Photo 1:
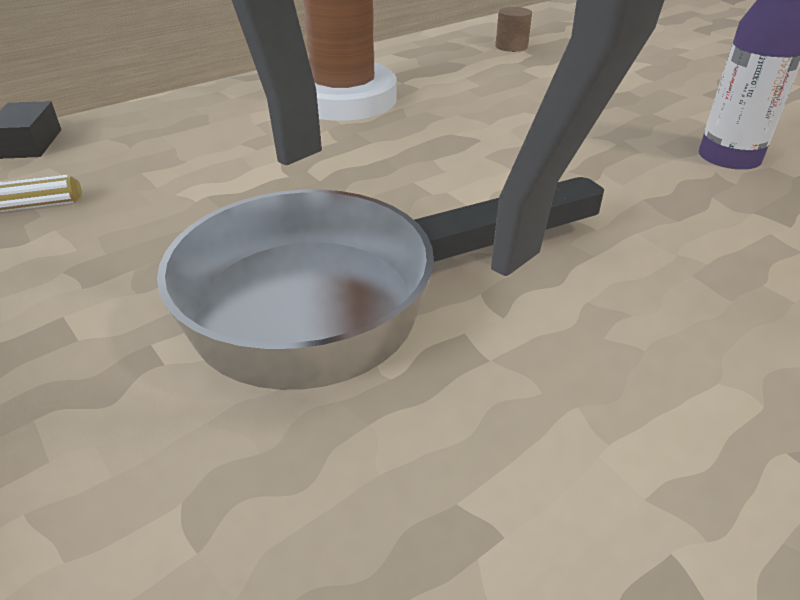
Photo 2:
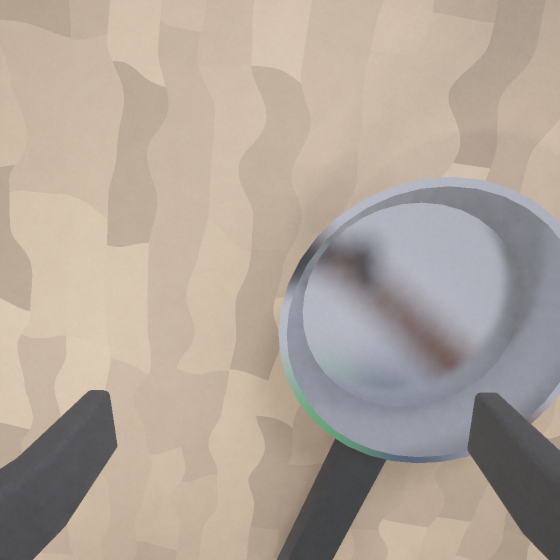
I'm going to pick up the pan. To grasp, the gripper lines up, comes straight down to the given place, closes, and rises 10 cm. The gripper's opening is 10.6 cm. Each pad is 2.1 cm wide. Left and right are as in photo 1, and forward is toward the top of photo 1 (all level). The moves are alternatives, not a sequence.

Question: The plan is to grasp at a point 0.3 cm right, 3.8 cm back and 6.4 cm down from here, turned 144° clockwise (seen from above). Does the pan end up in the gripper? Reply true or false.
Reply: false

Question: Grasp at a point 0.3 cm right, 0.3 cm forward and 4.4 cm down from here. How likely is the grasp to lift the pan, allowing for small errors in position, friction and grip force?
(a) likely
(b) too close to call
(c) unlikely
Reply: c

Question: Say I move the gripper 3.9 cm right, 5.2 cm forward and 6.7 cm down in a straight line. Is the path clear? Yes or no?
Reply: No
